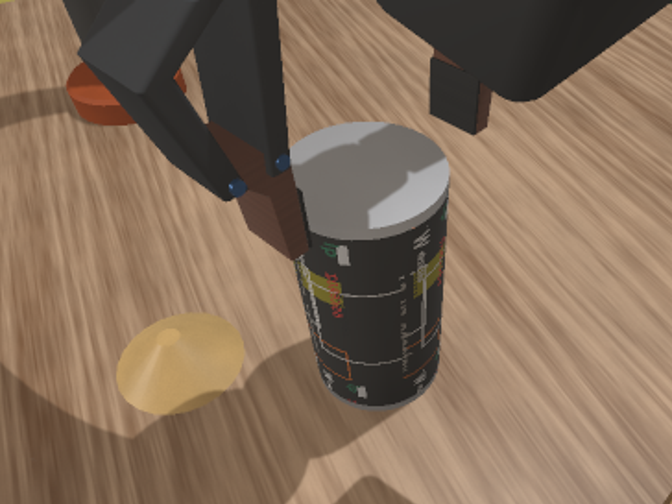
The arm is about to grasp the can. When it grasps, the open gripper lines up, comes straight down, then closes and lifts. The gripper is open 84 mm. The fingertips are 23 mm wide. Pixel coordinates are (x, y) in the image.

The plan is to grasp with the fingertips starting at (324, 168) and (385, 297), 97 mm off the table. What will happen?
It's held firmly, and lifts cleanly.
